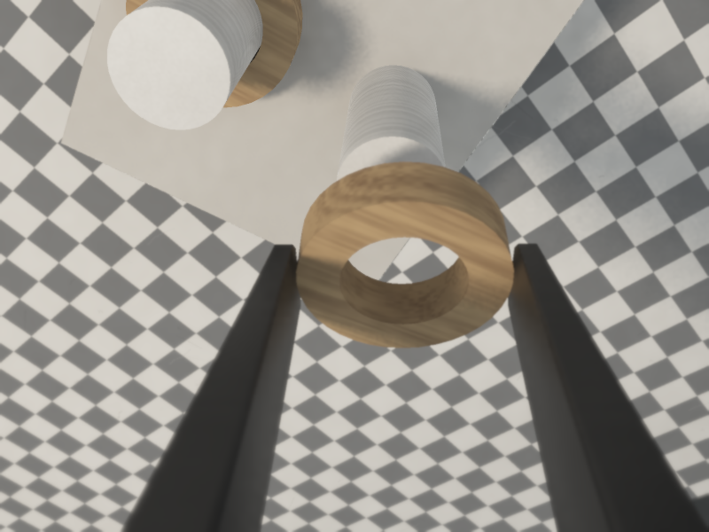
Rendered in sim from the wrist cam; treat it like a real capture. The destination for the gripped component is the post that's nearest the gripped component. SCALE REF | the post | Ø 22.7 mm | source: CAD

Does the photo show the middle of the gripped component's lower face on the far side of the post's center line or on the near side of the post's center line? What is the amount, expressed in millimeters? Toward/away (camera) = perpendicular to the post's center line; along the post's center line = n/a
far side, 5.4 mm
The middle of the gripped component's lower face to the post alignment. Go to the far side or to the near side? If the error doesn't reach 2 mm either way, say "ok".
near side
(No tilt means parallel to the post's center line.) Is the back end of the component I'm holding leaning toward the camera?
No.
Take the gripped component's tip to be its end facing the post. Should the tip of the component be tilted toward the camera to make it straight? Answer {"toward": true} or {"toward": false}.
{"toward": false}
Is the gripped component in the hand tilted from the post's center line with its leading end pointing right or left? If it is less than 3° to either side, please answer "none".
none
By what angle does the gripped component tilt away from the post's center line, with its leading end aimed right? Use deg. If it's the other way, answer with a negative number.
0
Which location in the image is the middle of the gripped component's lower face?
x=402, y=243
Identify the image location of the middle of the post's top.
x=391, y=188
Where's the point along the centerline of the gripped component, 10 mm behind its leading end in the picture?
x=403, y=281
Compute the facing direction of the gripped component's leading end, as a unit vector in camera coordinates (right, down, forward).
[0.04, -0.73, 0.68]
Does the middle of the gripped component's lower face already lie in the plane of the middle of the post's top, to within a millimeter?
no
